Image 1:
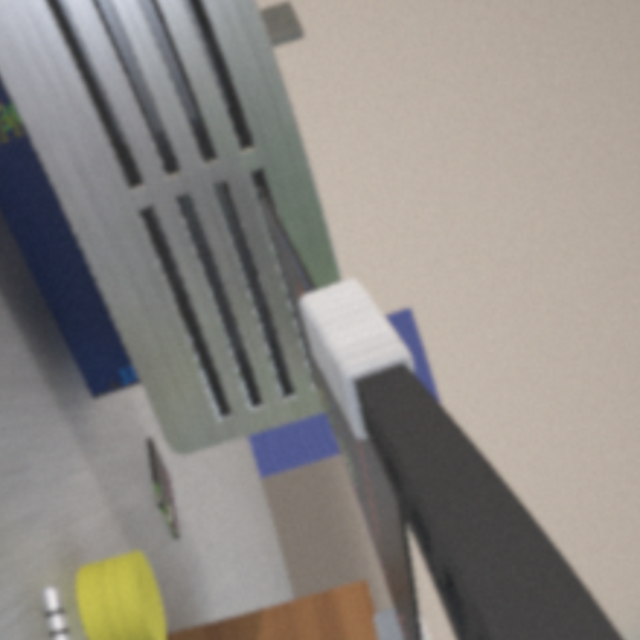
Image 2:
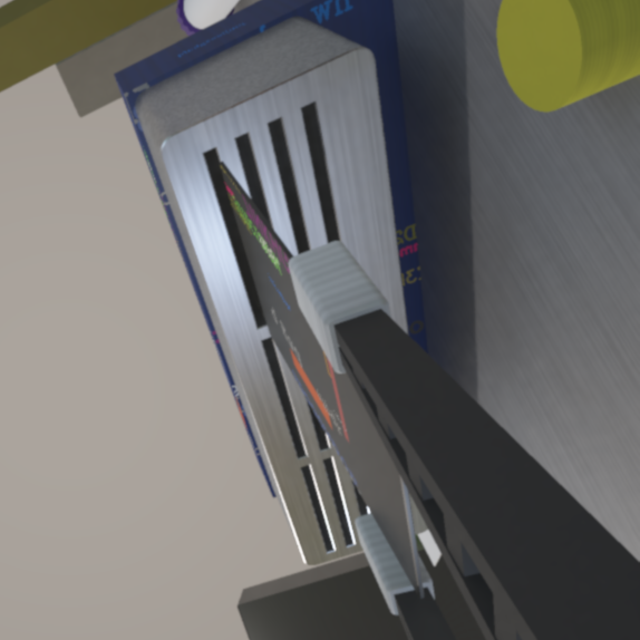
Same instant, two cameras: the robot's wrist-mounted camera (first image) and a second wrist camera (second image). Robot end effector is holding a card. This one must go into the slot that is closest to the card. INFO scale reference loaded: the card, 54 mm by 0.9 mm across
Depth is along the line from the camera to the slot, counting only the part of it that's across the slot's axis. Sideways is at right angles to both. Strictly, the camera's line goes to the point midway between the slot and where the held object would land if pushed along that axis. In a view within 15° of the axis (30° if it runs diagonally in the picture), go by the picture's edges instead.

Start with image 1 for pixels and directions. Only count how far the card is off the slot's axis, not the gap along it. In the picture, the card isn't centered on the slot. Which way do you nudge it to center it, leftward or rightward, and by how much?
Rightward, 1 mm

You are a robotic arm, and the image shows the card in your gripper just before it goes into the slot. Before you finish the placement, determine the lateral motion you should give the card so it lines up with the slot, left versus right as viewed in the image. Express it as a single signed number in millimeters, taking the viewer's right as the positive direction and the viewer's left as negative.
+1 mm

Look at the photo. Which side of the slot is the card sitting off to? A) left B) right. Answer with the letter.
A
